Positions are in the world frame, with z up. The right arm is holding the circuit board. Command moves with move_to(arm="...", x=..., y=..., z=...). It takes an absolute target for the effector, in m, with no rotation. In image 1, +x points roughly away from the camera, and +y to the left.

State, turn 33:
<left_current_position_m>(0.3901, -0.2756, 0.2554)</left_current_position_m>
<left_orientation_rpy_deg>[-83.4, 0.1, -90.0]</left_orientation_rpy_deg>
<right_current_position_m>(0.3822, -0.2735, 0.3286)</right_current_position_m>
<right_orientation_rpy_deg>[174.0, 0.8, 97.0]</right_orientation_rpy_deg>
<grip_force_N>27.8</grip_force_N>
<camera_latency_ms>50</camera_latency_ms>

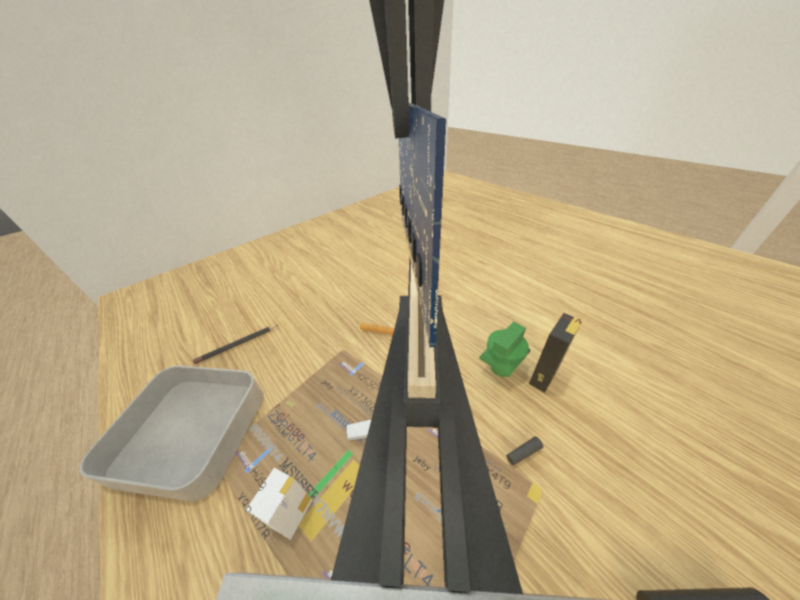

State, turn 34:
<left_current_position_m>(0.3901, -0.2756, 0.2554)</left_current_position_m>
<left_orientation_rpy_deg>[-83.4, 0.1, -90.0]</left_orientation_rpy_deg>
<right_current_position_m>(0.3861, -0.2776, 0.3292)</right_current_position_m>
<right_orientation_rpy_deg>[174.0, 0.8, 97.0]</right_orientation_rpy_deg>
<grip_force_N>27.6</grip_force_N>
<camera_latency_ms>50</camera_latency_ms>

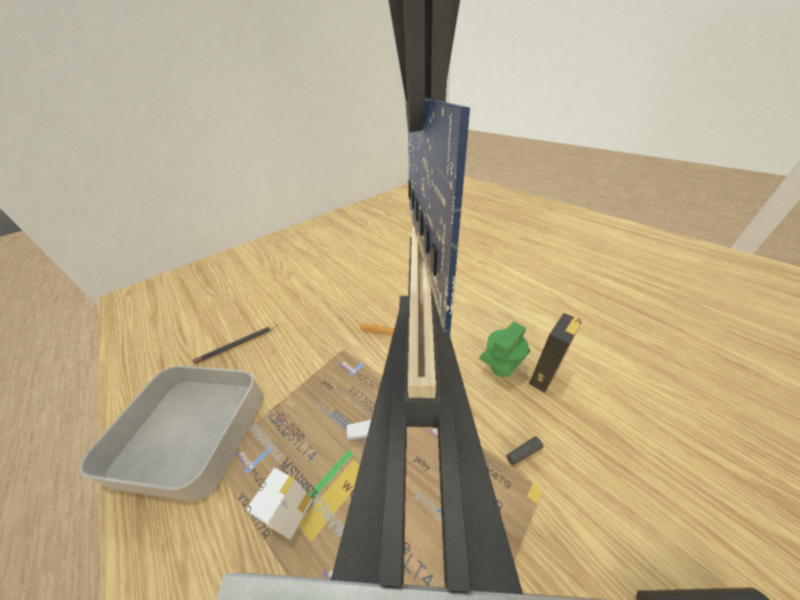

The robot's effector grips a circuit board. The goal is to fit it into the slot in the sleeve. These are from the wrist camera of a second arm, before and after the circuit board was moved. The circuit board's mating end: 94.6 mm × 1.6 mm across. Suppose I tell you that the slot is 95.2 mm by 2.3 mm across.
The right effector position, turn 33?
(0.3822, -0.2735, 0.3286)
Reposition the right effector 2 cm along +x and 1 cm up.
move_to(arm="right", x=0.4061, y=-0.2776, z=0.3392)
